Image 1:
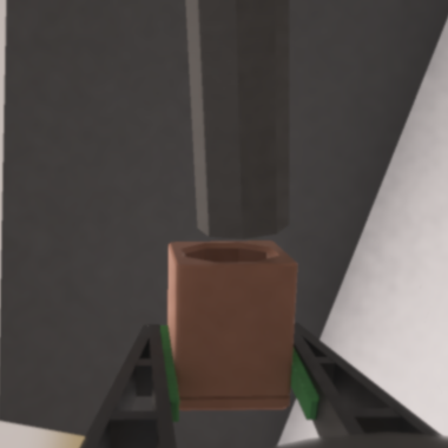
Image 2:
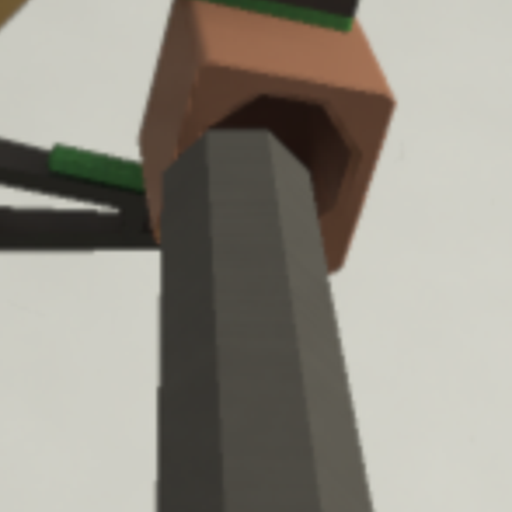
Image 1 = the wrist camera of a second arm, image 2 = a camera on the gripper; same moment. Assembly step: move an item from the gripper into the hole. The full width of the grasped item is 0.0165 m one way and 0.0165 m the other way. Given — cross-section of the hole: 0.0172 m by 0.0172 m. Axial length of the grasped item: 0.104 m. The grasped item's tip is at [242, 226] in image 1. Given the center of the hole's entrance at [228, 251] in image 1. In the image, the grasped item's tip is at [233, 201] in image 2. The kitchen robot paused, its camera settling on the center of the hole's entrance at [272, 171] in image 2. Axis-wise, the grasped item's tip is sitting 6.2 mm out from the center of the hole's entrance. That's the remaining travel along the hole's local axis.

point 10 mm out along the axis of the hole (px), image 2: [283, 206]
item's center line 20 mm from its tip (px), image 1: [240, 122]
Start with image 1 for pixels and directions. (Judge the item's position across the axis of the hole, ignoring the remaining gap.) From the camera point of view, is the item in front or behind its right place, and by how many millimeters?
In front, 4.4 mm
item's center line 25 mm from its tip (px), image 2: [240, 278]
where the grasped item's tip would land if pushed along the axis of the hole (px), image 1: [241, 256]
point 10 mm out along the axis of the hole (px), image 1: [229, 203]
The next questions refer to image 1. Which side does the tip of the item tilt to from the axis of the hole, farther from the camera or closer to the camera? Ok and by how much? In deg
7° farther
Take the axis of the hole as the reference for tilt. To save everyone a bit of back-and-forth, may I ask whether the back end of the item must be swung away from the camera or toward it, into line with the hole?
Away
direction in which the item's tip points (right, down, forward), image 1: [0.10, 0.92, 0.37]
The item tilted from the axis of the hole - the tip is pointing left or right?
right
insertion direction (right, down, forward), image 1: [0.02, 0.96, 0.28]
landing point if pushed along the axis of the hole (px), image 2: [228, 179]
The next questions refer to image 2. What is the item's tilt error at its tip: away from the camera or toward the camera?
The tip is off by 7° away from the camera.
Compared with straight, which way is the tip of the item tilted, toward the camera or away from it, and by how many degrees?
Away from the camera, 7°
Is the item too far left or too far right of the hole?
left
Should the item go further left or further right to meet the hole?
right
